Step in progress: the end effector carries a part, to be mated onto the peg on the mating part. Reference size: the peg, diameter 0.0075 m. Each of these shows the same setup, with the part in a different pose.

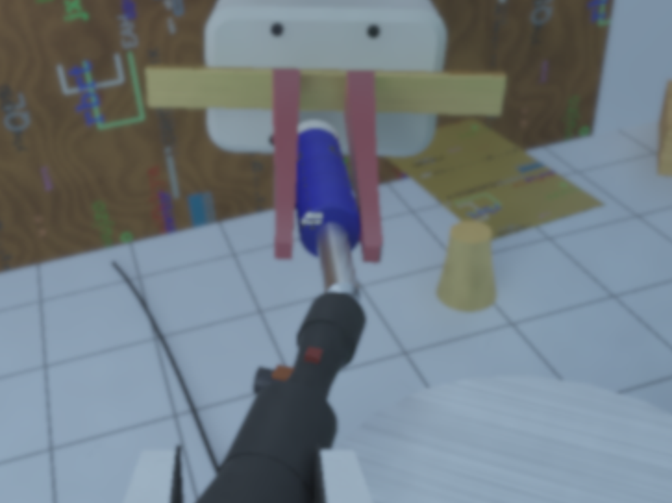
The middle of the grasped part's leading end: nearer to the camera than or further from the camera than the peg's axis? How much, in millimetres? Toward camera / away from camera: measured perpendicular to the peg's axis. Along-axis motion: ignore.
0.4 mm nearer

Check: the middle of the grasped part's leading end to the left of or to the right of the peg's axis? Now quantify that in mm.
1.7 mm left
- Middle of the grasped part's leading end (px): [337, 315]

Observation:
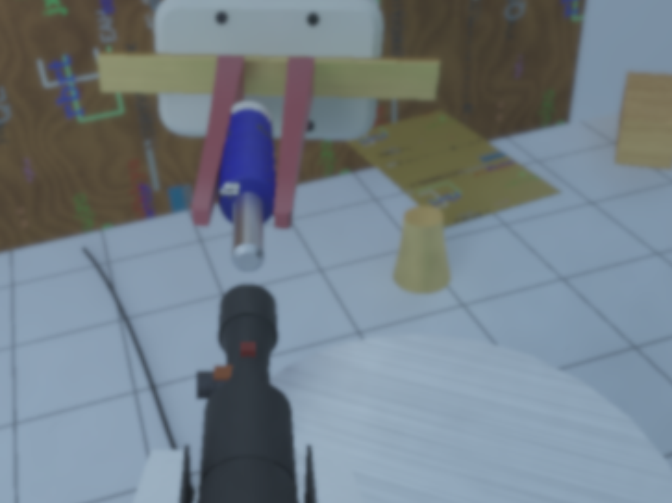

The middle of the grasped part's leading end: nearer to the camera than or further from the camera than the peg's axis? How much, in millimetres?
0.0 mm

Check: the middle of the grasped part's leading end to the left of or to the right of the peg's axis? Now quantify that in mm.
0.0 mm
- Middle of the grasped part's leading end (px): [248, 306]

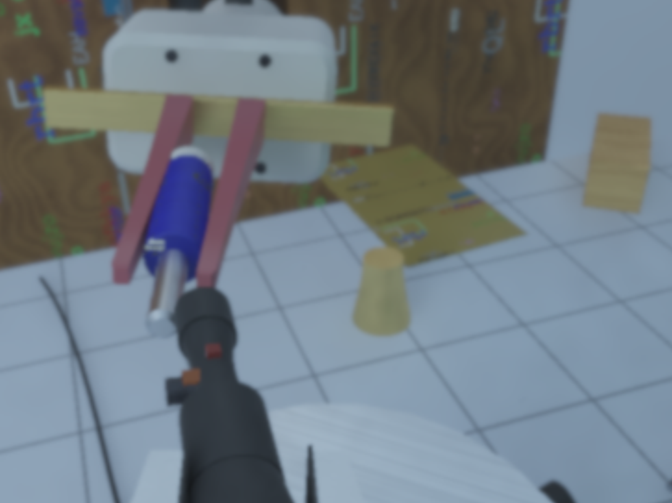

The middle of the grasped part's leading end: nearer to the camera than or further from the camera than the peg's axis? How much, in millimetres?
8.8 mm nearer

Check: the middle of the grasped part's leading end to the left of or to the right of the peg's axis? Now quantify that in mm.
7.9 mm right
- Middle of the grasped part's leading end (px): [202, 310]

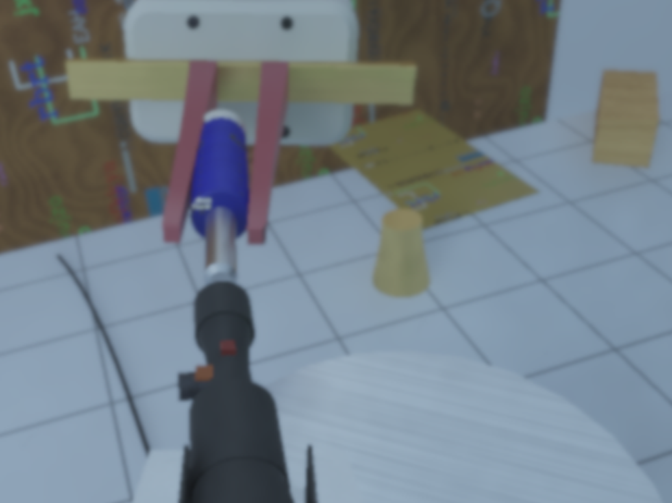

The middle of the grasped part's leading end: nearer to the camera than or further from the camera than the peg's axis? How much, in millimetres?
1.5 mm nearer

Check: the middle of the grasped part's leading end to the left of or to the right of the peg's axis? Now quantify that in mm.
0.3 mm right
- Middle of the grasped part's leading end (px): [221, 304]

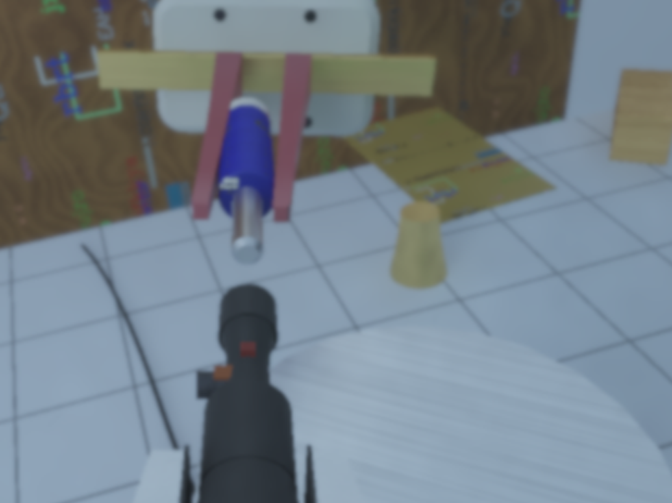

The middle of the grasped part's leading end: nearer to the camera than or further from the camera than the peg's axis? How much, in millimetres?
0.1 mm nearer

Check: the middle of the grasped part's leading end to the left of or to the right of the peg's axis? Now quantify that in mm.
0.0 mm
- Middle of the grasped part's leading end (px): [248, 306]

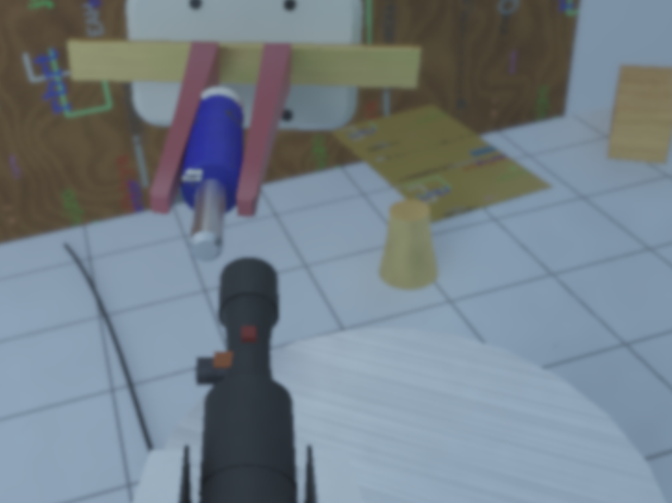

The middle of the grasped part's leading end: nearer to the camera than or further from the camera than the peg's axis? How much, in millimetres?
0.8 mm nearer

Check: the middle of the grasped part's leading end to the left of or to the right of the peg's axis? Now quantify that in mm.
9.2 mm right
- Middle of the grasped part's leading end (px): [248, 278]

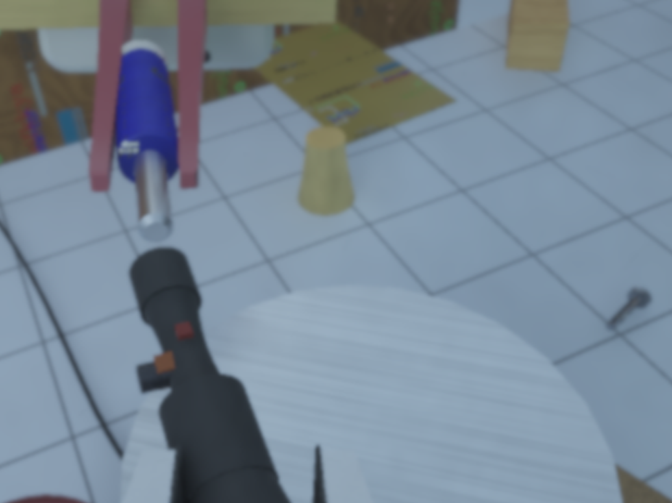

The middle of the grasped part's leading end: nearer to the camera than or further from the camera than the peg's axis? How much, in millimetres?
1.7 mm nearer

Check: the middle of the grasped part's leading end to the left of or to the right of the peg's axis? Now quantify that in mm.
0.2 mm left
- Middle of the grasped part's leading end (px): [158, 267]

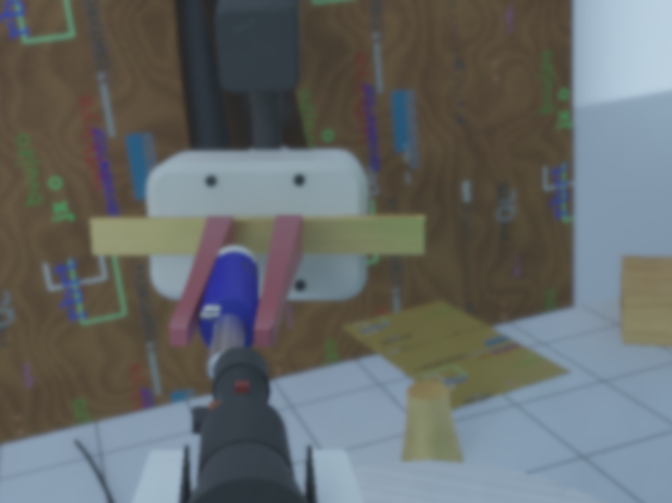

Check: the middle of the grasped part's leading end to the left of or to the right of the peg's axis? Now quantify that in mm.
3.3 mm right
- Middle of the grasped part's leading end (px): [240, 372]
